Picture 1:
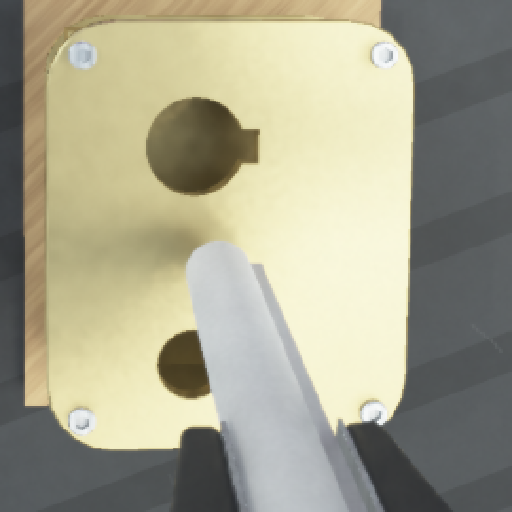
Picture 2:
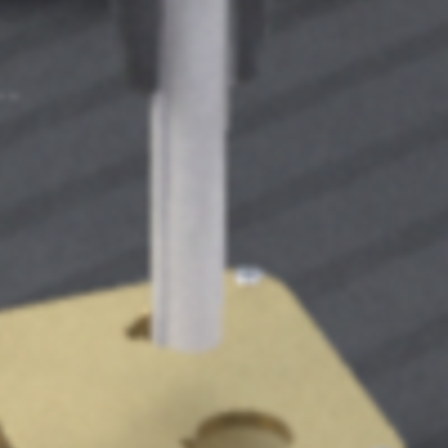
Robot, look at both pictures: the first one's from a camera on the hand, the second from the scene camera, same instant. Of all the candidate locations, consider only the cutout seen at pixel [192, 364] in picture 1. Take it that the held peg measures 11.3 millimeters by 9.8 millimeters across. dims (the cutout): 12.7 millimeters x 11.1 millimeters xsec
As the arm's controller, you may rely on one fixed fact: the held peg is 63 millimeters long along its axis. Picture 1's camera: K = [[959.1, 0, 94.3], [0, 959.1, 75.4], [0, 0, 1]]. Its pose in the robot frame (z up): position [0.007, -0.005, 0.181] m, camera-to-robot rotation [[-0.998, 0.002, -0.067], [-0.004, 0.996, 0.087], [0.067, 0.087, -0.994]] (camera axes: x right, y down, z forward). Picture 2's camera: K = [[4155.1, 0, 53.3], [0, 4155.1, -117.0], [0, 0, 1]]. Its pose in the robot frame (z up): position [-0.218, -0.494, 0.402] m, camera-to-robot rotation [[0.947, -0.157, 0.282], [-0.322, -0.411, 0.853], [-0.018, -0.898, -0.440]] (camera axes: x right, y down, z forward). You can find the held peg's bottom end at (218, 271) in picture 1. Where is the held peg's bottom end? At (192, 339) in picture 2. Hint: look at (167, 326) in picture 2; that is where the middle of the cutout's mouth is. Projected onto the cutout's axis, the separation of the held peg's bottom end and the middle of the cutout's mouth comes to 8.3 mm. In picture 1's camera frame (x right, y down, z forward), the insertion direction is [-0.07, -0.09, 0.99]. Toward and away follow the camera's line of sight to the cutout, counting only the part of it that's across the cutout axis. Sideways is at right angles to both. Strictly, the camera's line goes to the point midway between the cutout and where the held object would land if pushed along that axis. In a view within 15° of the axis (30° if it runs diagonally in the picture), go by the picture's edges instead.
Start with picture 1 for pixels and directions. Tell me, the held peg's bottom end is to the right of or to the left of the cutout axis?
right
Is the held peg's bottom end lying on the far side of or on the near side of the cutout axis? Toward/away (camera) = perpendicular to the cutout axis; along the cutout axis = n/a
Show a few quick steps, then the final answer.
Picture 1: leading end at (218, 271), cutout at (192, 364)
Picture 2: leading end at (192, 339), cutout at (167, 326)
Let g be the gap along the axis, d the offset away from picture 1's camera, and s the offset to the right in picture 1
s ≈ 10.1 mm
In picture 1 it looks -10.6 mm out along the axis: 0.4 g + 0.91 d - 0.07 s = -10.6
In picture 2 it looks -2.1 mm out along the axis: 0.85 g + 0.36 d - 0.4 s = -2.1
Solving: g = 8.5 mm, d = -14.6 mm
Answer: near side
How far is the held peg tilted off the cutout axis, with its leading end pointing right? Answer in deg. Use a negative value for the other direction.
7
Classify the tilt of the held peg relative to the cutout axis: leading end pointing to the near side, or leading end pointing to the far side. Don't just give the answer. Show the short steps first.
If it were straight, the held peg would be seen about 20° from end-on
It's seen about 25° from end-on
Its rear end leans 25 - 20 = 5° to the far side, so its leading end points to the near side
Answer: near side
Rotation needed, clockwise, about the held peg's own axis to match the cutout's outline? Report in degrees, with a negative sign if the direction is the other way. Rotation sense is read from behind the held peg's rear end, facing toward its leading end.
2
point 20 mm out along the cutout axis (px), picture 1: (217, 421)
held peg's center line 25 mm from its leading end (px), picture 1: (244, 356)
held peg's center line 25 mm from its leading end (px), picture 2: (193, 194)
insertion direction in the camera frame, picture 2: [0.02, 0.90, 0.44]
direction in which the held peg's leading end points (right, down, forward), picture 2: [0.00, 0.95, 0.31]
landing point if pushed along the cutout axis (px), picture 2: (192, 383)
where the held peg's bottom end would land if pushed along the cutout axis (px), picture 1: (207, 256)
